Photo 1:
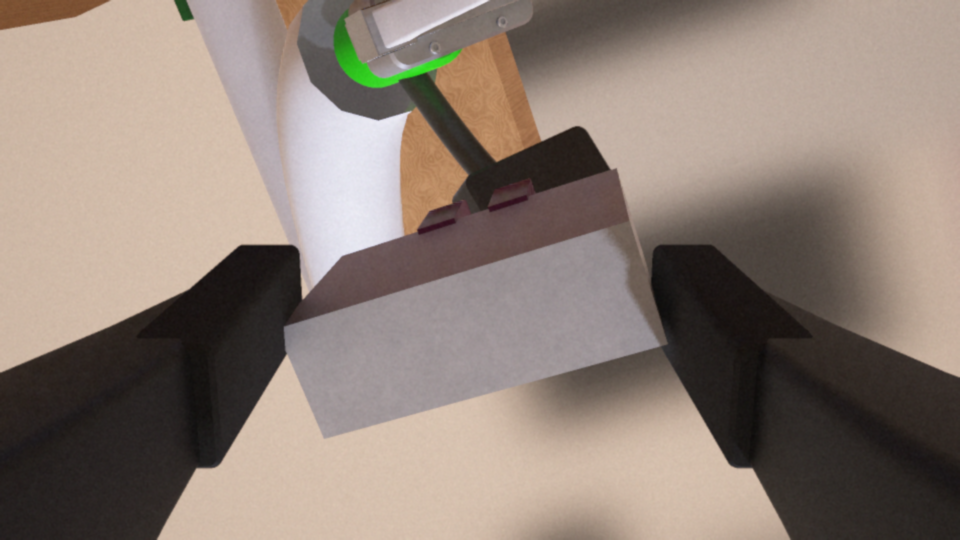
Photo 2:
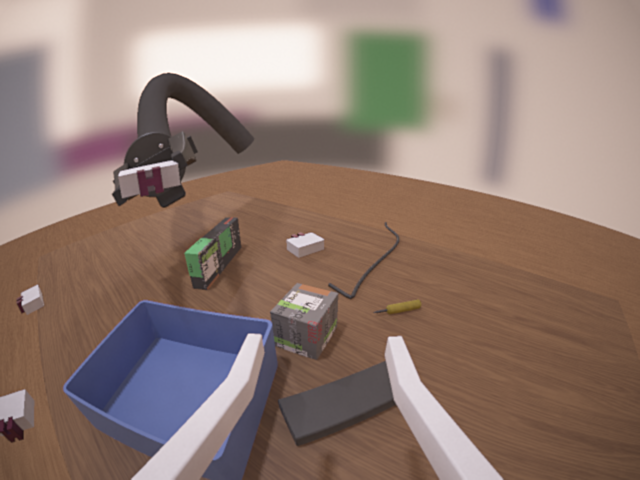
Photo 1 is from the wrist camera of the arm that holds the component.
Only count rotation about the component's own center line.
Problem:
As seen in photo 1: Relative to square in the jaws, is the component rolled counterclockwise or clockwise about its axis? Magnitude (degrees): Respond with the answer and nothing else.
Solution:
19° counterclockwise
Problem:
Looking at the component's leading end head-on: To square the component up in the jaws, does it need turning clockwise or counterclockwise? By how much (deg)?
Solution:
19° counterclockwise
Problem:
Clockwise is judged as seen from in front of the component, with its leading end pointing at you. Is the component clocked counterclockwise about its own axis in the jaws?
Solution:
No
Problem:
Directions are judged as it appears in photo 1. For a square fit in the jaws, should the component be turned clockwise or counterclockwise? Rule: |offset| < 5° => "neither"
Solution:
Clockwise
